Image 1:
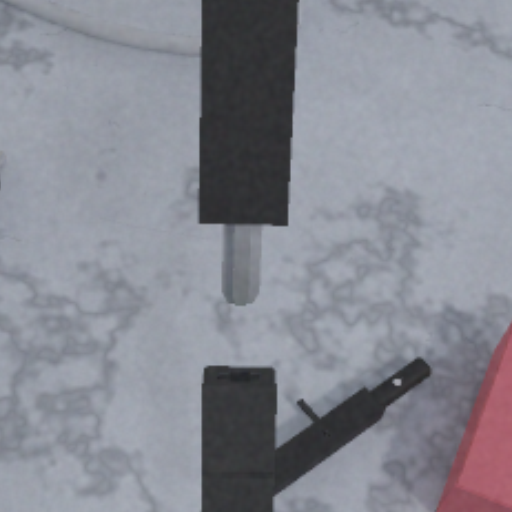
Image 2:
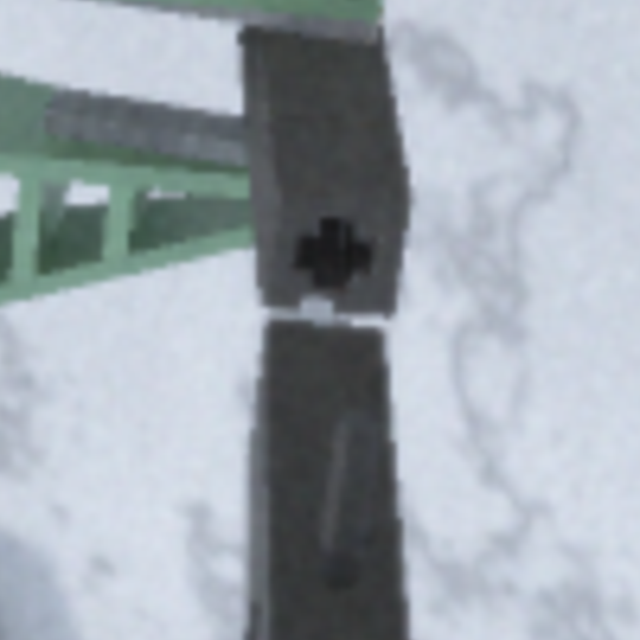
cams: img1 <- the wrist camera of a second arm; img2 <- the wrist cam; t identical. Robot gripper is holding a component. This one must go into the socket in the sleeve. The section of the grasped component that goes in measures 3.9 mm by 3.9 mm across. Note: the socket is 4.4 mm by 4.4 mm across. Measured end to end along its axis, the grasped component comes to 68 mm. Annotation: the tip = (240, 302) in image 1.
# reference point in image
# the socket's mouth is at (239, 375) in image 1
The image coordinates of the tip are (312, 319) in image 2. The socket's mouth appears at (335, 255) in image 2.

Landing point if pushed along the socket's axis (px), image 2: (305, 251)
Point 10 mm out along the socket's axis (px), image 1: (241, 283)
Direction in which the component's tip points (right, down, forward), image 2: [0.01, -0.54, 0.84]
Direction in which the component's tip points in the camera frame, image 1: [-0.02, 0.91, 0.42]
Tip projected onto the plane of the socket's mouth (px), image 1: (238, 380)
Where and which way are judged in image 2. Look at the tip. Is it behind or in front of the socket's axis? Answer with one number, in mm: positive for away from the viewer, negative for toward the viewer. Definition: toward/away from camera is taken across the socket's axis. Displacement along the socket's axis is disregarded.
-0.5
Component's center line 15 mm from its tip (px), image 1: (245, 150)
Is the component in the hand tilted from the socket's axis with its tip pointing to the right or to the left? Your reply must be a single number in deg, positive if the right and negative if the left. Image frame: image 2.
2
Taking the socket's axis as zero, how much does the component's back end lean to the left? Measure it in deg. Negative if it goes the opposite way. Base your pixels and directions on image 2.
2
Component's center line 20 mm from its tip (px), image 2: (320, 509)
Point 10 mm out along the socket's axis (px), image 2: (346, 336)
